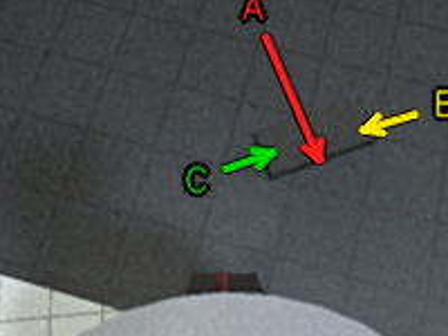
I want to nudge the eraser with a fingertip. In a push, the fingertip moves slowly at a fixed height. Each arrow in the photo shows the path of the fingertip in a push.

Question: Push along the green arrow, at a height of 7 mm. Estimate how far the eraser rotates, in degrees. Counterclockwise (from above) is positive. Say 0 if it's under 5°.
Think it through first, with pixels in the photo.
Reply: The push goes from [225, 169] to [272, 152].
In the photo, it goes mostly right.
The center of mass is at [315, 138].
The push's line passes through the center of mass.
Pushing right, through the center of mass, slides it with almost no turn.
Answer: 0
